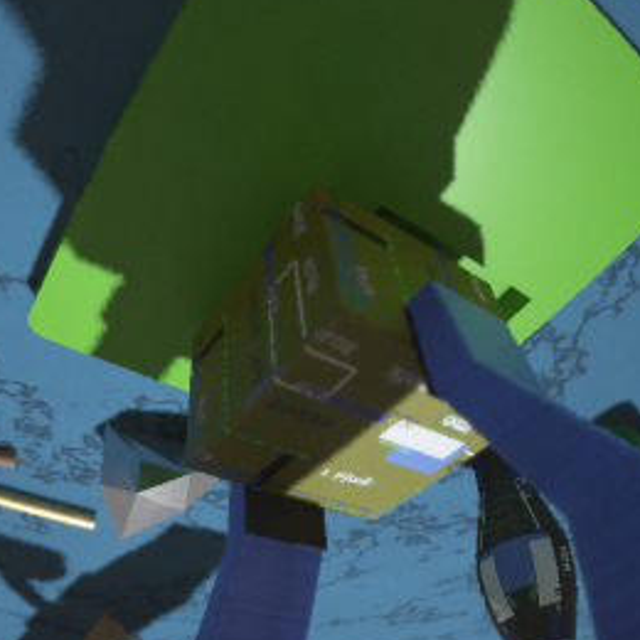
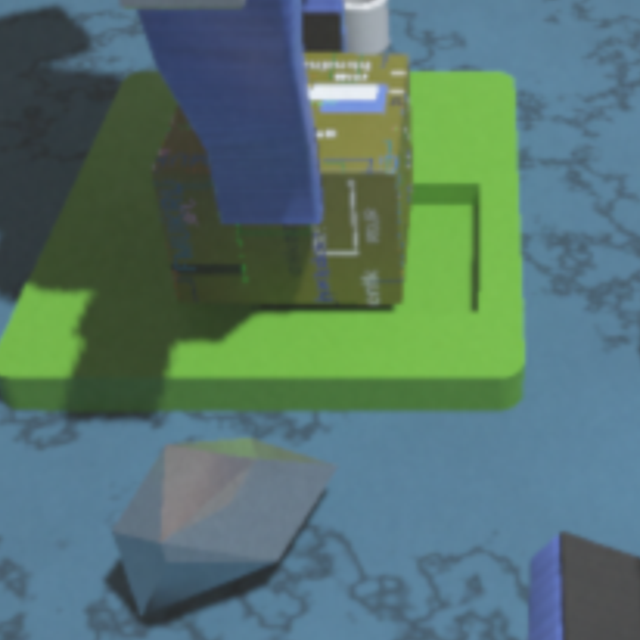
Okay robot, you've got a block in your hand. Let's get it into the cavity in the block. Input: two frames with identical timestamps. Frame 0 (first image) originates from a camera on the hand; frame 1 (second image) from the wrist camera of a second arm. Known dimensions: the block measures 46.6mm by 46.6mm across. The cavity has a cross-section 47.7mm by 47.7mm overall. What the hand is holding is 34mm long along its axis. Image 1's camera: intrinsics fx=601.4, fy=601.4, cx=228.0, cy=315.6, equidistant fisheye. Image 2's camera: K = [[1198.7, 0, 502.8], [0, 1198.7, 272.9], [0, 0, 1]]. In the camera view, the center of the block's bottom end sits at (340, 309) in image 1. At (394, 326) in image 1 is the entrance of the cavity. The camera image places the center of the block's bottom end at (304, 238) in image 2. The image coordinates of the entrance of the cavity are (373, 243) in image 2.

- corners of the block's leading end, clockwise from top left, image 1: (316, 184), (484, 282), (356, 398), (197, 336)
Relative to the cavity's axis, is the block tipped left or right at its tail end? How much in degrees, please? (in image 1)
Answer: 0.0 deg
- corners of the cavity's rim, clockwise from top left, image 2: (281, 182), (480, 183), (479, 312), (251, 311)
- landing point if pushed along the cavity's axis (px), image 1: (339, 303)
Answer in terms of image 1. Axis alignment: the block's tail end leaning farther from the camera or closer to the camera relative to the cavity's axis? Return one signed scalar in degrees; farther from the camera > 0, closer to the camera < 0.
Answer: 0.0
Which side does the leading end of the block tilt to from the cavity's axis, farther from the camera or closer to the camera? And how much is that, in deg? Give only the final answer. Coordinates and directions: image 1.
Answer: 0.0 deg
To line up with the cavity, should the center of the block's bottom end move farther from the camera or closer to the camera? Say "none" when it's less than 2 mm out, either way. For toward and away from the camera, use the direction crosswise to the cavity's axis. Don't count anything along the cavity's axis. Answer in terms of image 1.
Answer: farther
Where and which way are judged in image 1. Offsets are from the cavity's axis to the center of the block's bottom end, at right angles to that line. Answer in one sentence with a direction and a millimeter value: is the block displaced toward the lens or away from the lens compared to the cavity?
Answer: It is displaced 11.0 mm toward the lens.
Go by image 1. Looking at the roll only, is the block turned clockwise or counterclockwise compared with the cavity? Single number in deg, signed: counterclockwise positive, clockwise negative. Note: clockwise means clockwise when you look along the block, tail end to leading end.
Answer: -0.1
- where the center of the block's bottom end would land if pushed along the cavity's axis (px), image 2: (305, 245)
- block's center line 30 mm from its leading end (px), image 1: (361, 424)
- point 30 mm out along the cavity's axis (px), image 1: (421, 435)
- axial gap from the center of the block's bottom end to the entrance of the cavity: 1.8 mm
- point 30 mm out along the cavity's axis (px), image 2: (365, 129)
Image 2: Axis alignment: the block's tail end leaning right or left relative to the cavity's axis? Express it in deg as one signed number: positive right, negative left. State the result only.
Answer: 0.0
